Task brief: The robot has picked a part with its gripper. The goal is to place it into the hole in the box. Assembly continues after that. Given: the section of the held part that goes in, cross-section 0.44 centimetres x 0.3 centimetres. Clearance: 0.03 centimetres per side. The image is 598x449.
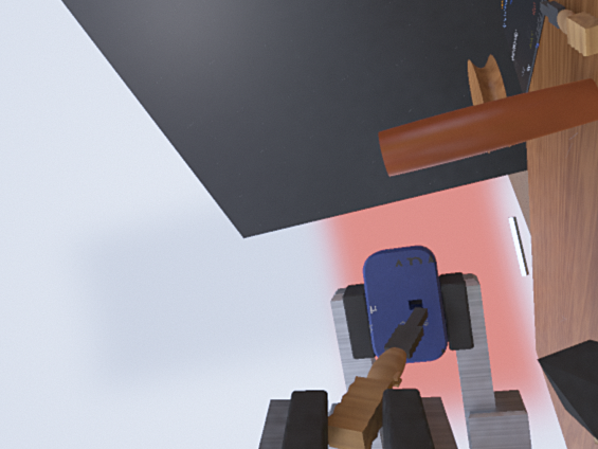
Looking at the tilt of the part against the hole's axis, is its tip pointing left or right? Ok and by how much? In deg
right, 15°
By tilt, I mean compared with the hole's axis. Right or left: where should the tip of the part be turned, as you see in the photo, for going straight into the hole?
left
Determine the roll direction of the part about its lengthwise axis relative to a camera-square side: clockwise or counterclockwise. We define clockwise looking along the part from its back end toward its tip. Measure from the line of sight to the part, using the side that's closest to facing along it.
counterclockwise
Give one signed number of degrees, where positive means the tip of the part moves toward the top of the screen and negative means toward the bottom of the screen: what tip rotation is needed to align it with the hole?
-19
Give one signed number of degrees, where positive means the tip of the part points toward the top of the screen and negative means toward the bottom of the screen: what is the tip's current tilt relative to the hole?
19
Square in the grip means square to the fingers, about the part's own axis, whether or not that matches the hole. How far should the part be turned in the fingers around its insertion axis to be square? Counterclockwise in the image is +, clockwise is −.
-9°
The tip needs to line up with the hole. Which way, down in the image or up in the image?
up
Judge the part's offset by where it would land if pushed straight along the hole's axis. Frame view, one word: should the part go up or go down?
up
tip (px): (421, 311)
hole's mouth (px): (415, 304)
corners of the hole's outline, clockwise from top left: (408, 300), (421, 298), (423, 308), (409, 310)
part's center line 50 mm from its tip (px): (366, 404)
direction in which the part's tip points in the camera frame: [0.42, -0.32, 0.85]
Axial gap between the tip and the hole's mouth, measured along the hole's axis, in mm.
Can't tell exactly when looking along the axis: probably 0 to 18 mm. A look from the side would settle it.
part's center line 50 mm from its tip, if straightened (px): (417, 348)
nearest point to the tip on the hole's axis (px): (415, 307)
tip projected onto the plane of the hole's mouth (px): (422, 308)
